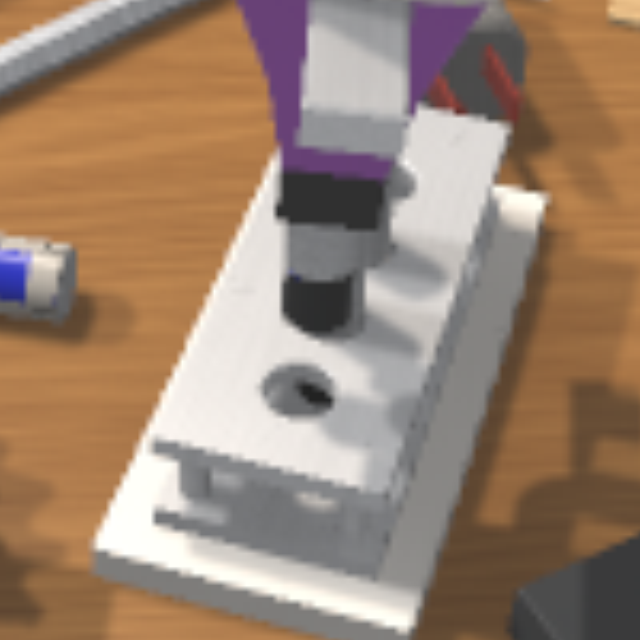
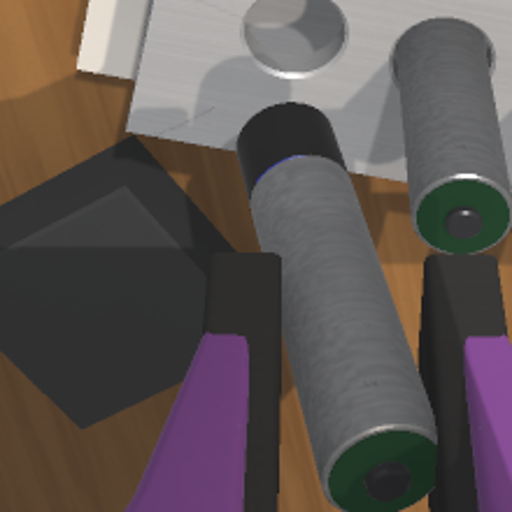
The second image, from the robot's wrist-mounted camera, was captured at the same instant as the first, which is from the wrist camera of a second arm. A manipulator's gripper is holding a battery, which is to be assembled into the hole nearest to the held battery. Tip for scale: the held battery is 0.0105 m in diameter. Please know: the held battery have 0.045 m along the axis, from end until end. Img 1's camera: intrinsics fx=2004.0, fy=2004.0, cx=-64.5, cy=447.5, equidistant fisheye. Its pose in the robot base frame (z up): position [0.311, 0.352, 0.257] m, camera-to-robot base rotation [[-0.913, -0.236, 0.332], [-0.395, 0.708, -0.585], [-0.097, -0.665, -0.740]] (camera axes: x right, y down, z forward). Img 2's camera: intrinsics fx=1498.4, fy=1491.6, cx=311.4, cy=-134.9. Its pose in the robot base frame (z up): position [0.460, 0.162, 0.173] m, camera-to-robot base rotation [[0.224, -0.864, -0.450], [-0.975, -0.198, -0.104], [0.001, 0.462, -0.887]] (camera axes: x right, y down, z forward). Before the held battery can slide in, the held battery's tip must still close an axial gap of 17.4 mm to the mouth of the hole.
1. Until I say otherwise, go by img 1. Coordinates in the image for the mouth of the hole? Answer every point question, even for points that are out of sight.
(300, 389)
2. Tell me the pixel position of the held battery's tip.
(316, 315)
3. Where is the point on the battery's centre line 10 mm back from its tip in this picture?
(319, 258)
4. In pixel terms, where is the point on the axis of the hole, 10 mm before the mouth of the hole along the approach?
(302, 344)
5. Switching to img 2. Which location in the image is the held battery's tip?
(284, 140)
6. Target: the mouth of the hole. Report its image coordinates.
(294, 34)
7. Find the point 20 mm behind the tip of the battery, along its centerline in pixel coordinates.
(323, 270)
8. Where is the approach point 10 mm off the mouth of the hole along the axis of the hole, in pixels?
(293, 85)
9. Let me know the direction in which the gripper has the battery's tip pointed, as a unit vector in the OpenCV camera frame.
[-0.20, -0.46, 0.87]
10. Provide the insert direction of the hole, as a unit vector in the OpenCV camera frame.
[0.00, -0.46, 0.89]
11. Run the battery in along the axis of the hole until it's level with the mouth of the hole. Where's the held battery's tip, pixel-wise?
(286, 47)
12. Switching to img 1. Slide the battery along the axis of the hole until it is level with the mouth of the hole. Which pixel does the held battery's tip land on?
(311, 394)
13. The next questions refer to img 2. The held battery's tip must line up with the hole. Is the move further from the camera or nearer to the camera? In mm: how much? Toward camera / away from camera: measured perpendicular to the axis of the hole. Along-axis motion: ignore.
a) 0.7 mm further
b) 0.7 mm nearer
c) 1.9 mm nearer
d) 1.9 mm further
c
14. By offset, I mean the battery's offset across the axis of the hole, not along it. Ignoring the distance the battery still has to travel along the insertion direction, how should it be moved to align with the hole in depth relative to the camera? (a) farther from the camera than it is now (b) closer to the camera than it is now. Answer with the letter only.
b
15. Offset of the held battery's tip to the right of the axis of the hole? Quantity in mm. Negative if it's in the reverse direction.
-0.9
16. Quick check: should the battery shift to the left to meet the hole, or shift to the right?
It should shift to the right.
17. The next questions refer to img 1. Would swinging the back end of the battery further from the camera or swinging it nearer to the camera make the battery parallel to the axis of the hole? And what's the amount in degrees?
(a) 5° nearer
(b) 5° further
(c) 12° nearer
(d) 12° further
c
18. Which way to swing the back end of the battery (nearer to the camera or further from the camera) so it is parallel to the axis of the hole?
Nearer
